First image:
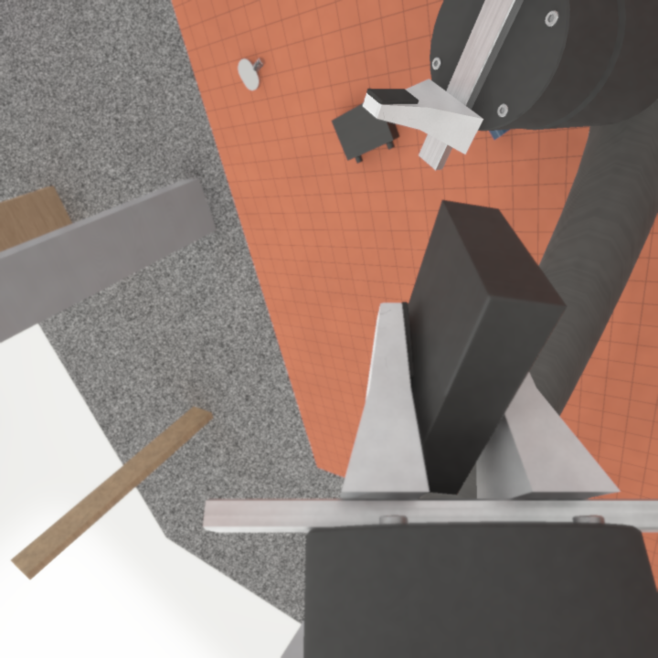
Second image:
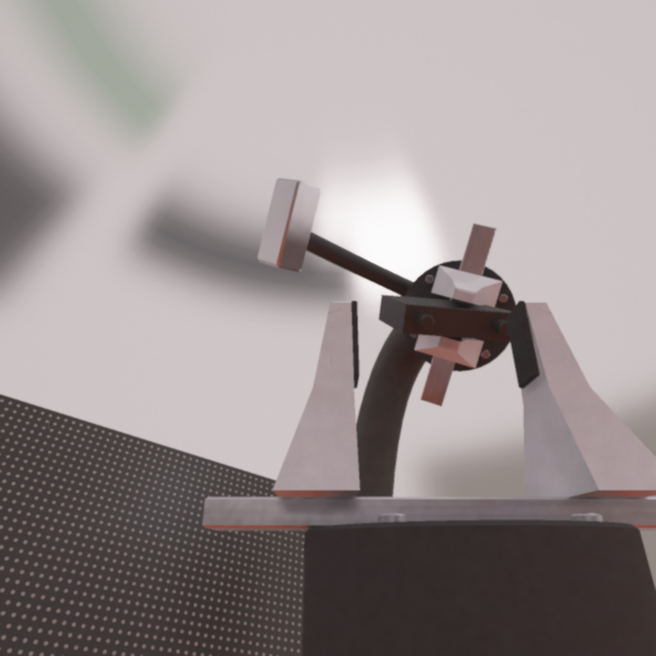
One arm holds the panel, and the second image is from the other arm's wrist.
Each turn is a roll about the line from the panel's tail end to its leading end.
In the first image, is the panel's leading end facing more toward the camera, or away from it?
away
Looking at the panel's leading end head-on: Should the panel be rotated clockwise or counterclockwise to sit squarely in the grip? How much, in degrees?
clockwise, 9°
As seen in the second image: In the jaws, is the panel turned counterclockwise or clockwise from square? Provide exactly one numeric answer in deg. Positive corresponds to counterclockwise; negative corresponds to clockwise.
9
